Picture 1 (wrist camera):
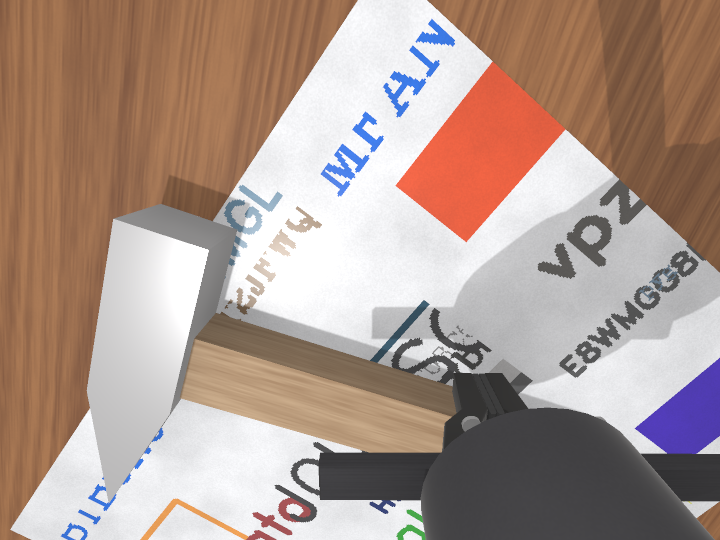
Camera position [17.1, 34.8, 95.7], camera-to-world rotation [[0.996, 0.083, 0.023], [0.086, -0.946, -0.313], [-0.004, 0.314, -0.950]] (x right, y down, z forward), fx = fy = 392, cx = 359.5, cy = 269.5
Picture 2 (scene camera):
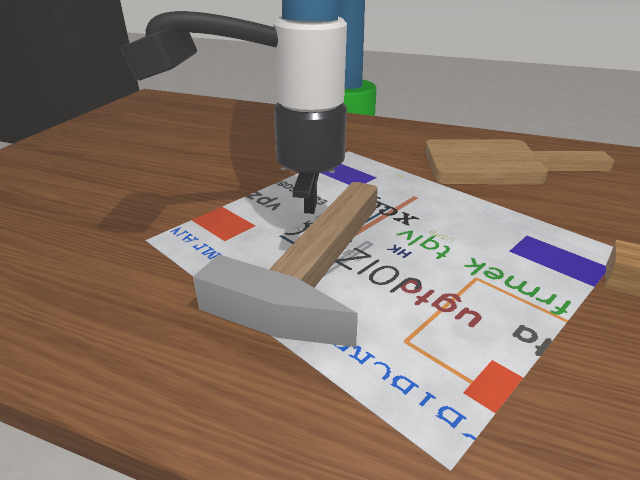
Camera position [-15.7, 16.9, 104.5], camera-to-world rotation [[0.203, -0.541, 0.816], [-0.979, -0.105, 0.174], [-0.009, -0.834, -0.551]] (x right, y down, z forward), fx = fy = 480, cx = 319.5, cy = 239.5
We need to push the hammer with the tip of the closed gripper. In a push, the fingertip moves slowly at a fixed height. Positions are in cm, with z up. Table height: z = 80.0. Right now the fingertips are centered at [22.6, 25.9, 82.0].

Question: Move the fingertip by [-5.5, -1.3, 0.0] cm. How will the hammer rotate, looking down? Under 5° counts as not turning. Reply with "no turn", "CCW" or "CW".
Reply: CW
